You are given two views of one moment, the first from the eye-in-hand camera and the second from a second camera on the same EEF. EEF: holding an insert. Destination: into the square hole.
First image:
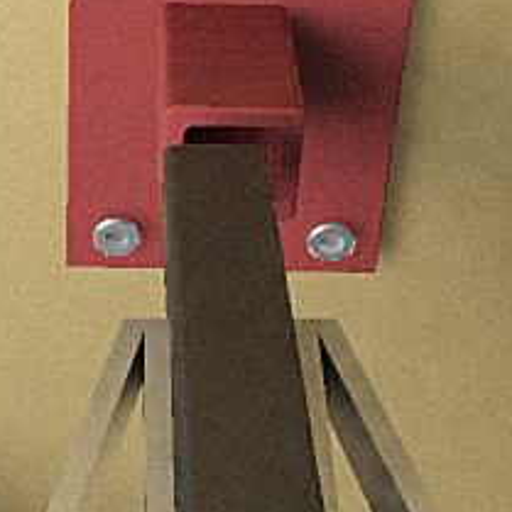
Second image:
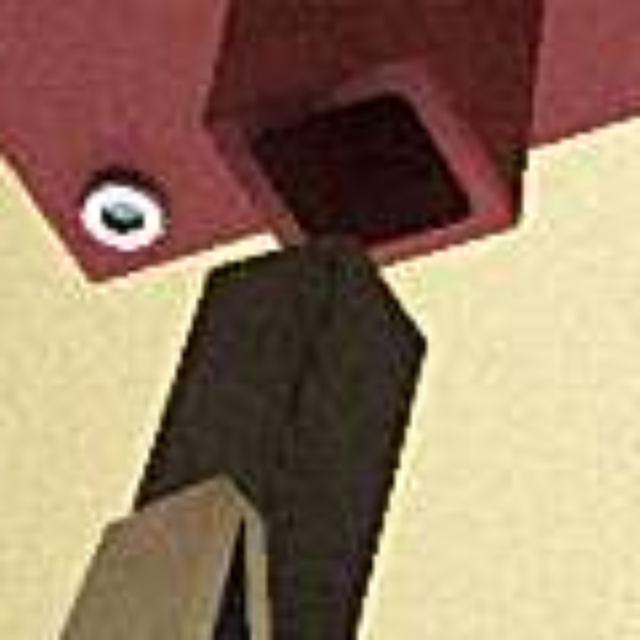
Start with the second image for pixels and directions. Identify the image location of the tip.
[317, 311]

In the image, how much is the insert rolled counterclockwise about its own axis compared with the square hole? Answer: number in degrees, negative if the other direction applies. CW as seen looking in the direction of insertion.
1.7

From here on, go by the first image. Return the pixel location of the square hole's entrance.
[231, 166]

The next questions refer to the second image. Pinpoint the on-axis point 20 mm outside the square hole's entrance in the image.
[315, 456]

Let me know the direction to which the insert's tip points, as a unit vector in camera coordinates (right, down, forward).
[0.23, -0.64, 0.73]

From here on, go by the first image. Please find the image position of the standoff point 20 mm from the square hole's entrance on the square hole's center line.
[246, 316]

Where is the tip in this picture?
[213, 188]

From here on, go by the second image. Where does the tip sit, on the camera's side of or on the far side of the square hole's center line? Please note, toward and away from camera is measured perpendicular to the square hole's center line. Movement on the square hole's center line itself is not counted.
far side

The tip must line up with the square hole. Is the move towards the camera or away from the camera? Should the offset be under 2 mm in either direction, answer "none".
towards

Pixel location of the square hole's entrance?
[361, 177]

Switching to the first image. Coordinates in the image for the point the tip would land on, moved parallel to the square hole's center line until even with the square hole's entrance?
[209, 142]

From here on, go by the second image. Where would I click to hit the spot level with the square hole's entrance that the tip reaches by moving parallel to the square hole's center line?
[332, 221]

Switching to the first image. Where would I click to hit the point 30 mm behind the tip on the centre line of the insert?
[237, 419]

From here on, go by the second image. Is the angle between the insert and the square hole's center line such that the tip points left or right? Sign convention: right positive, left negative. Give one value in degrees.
4.4

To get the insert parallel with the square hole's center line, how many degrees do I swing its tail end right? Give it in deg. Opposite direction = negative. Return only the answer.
4.4

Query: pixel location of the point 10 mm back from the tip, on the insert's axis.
[275, 457]

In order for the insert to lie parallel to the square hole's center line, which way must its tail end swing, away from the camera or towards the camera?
towards

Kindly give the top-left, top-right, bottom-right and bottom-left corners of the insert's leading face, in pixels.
[198, 269], [351, 228], [436, 352], [284, 389]

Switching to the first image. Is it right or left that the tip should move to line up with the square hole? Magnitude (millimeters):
right, 1.8 mm

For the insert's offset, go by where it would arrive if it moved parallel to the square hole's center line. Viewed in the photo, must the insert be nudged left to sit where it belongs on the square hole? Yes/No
No
